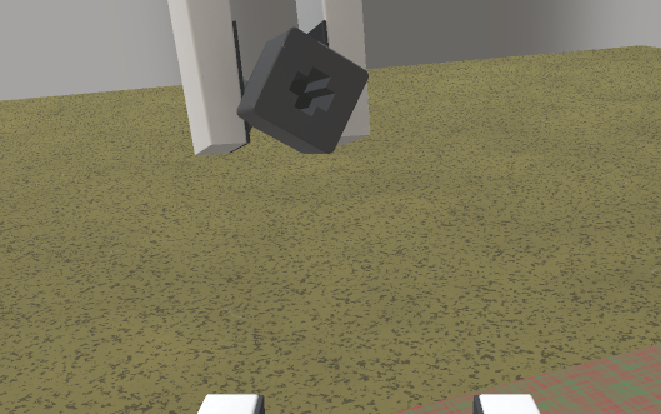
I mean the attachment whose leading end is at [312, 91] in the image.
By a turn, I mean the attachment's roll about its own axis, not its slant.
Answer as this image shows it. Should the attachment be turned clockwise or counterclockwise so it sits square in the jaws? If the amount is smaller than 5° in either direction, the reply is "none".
counterclockwise
